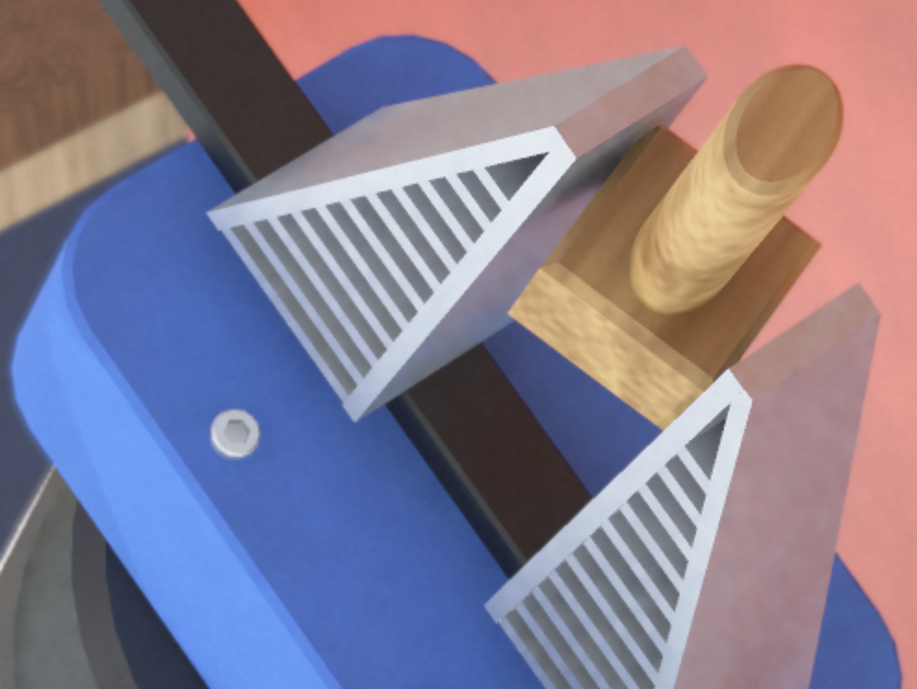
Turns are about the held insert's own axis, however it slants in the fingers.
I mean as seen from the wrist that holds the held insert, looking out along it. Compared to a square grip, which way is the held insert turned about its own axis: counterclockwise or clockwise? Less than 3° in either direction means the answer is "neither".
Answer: Clockwise

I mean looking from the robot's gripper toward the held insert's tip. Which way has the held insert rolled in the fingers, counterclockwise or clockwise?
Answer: Clockwise

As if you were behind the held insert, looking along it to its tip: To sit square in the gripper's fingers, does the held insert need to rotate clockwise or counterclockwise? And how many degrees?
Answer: Counterclockwise, 18°

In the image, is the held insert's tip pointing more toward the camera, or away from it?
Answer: Toward

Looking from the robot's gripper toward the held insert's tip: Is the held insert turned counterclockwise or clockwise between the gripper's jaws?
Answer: Clockwise
